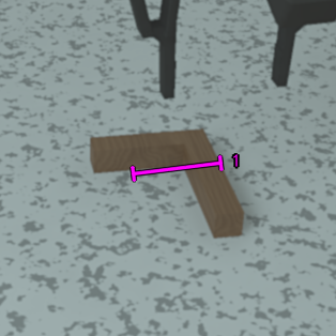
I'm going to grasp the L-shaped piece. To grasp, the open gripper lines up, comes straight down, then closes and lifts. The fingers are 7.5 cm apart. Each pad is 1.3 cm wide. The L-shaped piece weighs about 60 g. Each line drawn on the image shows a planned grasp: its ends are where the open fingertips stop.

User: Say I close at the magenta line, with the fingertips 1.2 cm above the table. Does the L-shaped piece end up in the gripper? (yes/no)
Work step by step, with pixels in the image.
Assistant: Open fingertips: (133, 173) and (220, 162)
Way in: clear.
The fingers overlap it by 1.0 cm from their tips.
Width at the pads: 2.2 cm
Once gripped, the pads press on it head-on.
Weight: about 60 g
Center of mass: (180, 169), 1.8 cm horizontally from the middle of where it's gripped
The pads can hold that.
Answer: yes
